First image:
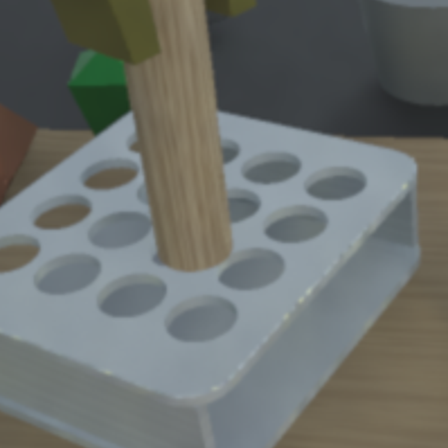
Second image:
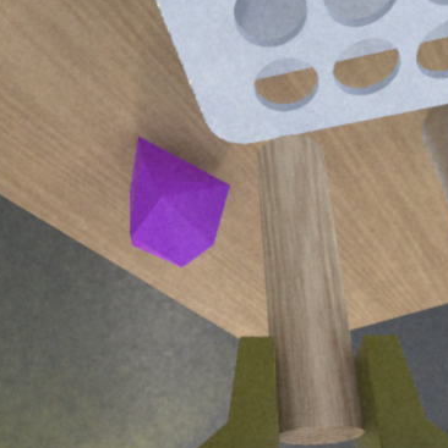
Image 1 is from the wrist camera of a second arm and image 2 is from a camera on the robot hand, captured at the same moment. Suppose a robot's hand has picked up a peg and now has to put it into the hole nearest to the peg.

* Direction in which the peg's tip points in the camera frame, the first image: [0.06, 0.77, 0.63]

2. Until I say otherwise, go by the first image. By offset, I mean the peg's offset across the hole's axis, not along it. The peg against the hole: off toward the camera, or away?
toward the camera

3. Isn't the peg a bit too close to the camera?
Yes
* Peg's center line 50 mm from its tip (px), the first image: (161, 20)
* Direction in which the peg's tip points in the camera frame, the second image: [-0.04, -0.87, 0.49]
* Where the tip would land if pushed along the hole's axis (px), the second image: (284, 97)
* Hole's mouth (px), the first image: (201, 318)
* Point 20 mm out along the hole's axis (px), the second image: (292, 144)

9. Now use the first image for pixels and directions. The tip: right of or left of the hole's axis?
Right

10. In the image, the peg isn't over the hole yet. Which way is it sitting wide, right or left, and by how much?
Right, 2 mm
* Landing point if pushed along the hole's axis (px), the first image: (210, 325)
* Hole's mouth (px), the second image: (286, 86)
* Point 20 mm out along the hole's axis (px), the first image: (185, 244)
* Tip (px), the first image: (195, 248)
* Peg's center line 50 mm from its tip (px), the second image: (312, 363)

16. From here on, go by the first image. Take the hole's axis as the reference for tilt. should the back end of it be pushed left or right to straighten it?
left

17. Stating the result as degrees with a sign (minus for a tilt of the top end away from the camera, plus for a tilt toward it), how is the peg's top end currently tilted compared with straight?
+1.9°

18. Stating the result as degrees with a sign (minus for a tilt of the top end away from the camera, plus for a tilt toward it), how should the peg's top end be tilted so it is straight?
-1.9°
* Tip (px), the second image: (290, 157)
